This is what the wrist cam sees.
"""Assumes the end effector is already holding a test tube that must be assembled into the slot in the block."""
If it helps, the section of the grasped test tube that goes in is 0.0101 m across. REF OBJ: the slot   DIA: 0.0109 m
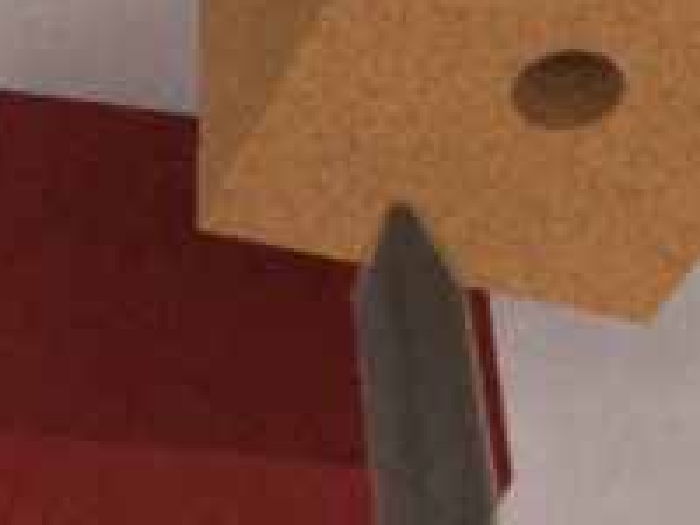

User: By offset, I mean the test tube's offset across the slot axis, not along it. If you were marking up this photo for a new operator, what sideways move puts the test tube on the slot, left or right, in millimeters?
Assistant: Right, 17.1 mm

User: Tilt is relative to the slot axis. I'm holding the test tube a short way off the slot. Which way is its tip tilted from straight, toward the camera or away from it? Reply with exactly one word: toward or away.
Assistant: toward

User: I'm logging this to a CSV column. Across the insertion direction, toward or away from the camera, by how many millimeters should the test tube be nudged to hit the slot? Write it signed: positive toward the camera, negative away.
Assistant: 1.4

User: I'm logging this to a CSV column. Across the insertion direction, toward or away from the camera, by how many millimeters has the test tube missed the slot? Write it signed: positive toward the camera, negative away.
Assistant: -1.4
